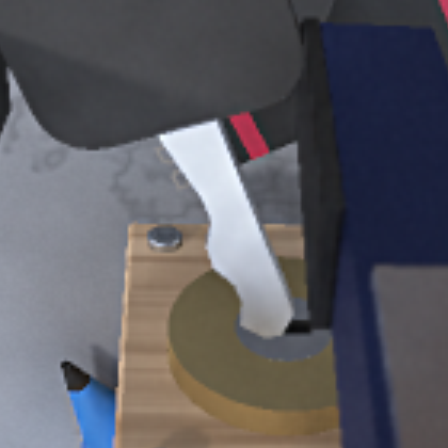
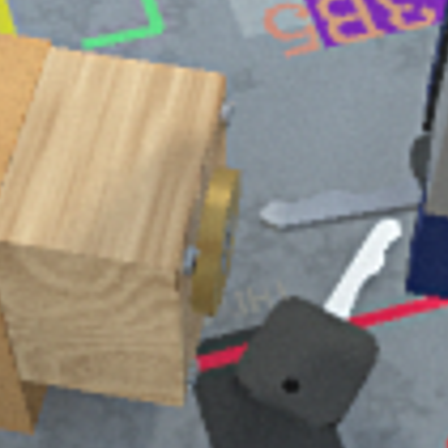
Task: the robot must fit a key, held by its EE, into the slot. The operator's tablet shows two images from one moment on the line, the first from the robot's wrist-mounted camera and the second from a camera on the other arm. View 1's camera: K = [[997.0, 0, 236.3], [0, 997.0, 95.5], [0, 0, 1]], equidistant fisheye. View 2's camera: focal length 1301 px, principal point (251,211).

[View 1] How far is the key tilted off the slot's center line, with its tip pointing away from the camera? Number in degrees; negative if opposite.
6
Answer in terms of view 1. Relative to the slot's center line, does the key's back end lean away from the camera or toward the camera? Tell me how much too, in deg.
6 degrees toward
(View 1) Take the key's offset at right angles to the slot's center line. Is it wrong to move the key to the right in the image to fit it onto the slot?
No
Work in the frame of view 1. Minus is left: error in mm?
-1.2 mm
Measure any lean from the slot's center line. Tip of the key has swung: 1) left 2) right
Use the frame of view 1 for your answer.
2
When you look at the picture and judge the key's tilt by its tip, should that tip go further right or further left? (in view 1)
The tip should go further left.
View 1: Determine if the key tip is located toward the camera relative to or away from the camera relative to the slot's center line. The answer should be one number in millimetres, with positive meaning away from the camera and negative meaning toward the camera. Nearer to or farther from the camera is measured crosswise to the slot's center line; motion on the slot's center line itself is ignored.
-7.4
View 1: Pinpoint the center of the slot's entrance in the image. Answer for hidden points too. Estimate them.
(284,327)
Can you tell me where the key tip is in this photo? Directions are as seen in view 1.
(273,329)
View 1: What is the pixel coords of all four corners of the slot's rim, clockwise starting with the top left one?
(256,320), (310,320), (312,334), (257,334)
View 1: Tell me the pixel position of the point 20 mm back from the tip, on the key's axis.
(219,204)
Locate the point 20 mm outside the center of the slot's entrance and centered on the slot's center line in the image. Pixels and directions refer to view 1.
(296,198)
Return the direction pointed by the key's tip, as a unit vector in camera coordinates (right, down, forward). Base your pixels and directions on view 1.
[0.30, 0.80, 0.52]
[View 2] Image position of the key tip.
(261,218)
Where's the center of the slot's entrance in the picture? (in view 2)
(227,243)
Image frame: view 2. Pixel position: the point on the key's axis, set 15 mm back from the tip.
(338,206)
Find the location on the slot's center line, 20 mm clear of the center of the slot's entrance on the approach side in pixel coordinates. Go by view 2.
(328,260)
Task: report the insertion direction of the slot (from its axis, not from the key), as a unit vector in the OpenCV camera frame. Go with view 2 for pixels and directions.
[-0.98, -0.16, 0.07]
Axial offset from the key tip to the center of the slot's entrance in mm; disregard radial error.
6.1 mm
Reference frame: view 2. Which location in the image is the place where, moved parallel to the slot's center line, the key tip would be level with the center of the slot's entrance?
(230,213)
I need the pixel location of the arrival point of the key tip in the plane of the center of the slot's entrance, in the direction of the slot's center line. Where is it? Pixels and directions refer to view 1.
(270,366)
